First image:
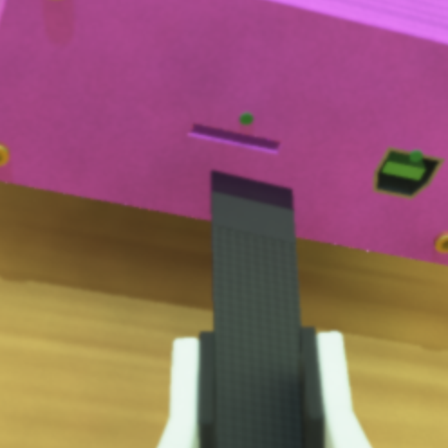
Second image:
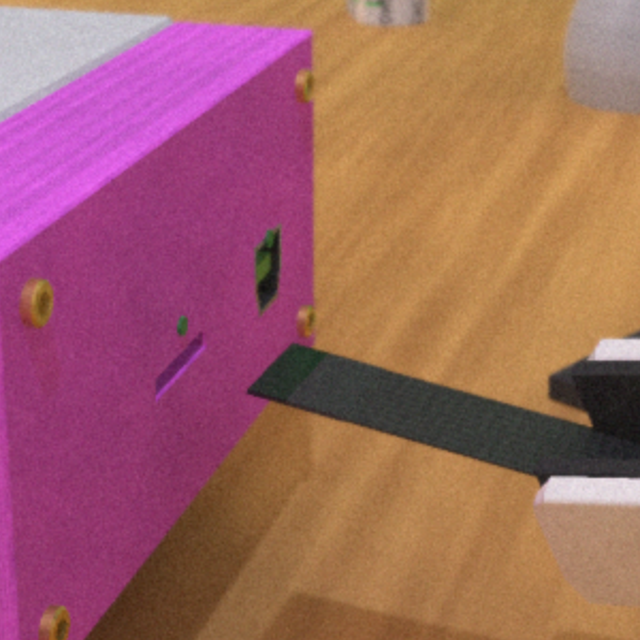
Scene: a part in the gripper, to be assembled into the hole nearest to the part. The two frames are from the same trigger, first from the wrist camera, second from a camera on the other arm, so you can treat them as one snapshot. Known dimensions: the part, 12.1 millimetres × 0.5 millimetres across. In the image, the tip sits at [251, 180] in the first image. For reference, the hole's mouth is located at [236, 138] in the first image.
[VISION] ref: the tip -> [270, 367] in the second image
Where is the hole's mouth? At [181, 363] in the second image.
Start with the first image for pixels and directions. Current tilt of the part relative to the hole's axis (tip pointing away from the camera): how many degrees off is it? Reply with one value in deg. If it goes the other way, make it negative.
-5

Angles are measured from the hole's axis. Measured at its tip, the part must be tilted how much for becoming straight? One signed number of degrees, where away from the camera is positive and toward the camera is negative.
+5°

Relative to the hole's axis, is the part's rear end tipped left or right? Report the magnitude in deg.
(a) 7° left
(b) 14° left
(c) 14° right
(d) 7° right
a

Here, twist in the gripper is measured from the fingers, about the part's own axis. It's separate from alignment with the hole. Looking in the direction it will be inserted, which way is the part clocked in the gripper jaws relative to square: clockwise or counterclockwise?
Clockwise

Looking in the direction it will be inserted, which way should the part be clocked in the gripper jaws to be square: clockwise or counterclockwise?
Counterclockwise
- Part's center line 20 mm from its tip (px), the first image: [256, 295]
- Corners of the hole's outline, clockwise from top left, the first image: [194, 124], [281, 143], [276, 152], [190, 134]
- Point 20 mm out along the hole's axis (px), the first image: [255, 235]
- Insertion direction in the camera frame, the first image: [-0.14, -0.66, 0.74]
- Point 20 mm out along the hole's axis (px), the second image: [375, 387]
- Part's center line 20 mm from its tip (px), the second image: [463, 422]
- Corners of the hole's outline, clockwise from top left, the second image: [205, 330], [205, 346], [157, 398], [156, 381]
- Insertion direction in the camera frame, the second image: [-0.95, -0.08, 0.30]
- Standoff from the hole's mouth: 9.0 mm
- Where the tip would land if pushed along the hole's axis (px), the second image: [185, 356]
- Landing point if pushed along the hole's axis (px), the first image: [243, 138]
